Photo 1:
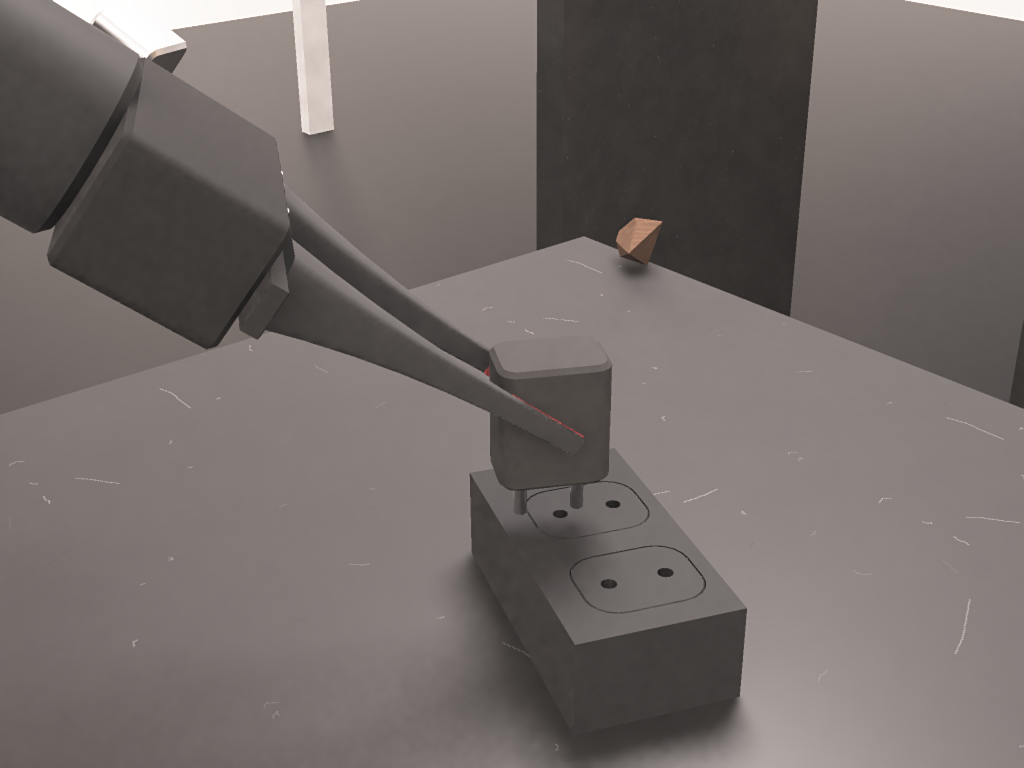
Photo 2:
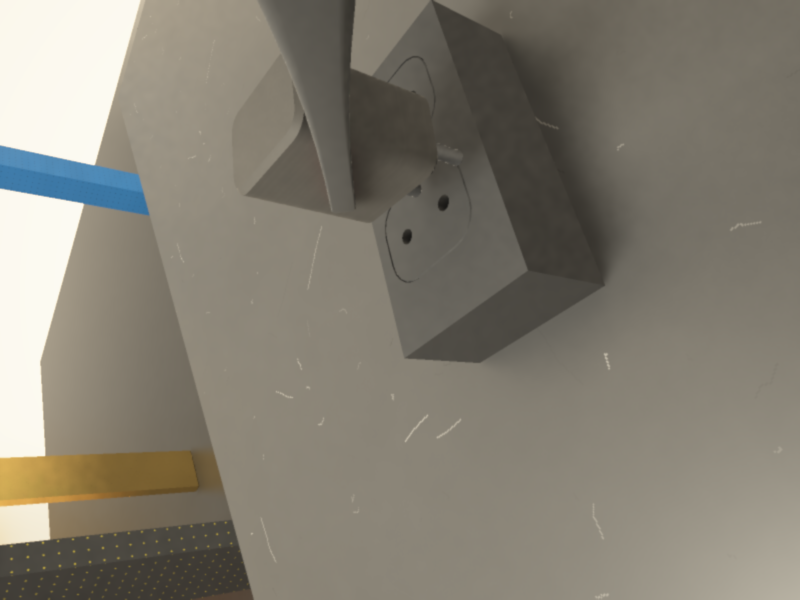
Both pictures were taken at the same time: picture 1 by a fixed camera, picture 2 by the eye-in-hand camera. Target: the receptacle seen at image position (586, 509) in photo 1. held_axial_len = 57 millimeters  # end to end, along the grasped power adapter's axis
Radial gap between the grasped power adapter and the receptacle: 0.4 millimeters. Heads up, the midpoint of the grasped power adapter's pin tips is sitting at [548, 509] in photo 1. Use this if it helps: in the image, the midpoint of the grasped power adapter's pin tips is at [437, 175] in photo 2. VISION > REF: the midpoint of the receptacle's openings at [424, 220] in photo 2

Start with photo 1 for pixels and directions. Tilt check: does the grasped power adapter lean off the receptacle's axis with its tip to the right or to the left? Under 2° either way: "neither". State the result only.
neither

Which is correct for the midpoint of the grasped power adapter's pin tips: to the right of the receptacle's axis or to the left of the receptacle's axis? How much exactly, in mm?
12.8 mm left

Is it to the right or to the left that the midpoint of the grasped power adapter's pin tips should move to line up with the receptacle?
Right

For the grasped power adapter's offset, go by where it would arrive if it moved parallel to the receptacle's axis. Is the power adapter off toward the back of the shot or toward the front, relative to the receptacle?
Toward the front

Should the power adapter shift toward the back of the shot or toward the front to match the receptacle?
Toward the back

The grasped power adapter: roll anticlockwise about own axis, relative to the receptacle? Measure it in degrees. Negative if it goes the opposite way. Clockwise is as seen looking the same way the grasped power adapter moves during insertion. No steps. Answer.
-7

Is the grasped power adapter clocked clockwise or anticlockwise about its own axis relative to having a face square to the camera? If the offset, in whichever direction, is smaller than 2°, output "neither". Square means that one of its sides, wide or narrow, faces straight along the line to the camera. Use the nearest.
Anticlockwise
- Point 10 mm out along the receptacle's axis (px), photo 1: [587, 483]
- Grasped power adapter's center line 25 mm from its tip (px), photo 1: [549, 443]
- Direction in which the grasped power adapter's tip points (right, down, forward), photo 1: [0.00, 0.89, 0.45]
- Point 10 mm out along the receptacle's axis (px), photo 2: [399, 214]
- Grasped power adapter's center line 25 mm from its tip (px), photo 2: [368, 154]
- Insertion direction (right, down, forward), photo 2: [0.79, 0.11, 0.60]
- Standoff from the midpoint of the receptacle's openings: 5.6 mm
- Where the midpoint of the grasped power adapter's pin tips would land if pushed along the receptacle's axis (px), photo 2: [451, 179]
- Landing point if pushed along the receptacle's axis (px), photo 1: [548, 523]
